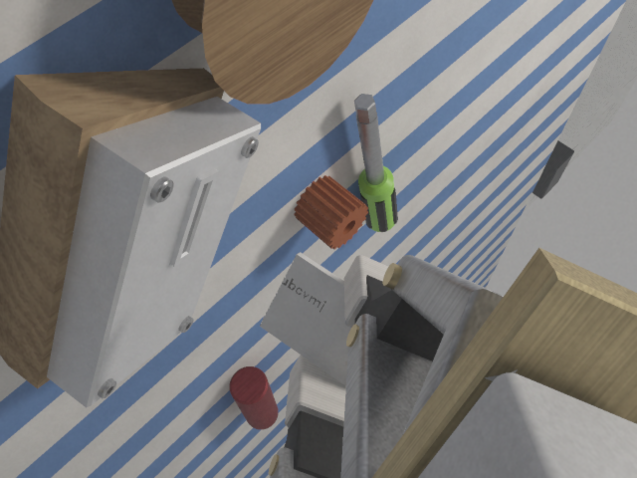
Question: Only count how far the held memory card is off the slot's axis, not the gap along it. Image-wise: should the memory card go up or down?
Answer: Up
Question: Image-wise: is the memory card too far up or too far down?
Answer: Too far down
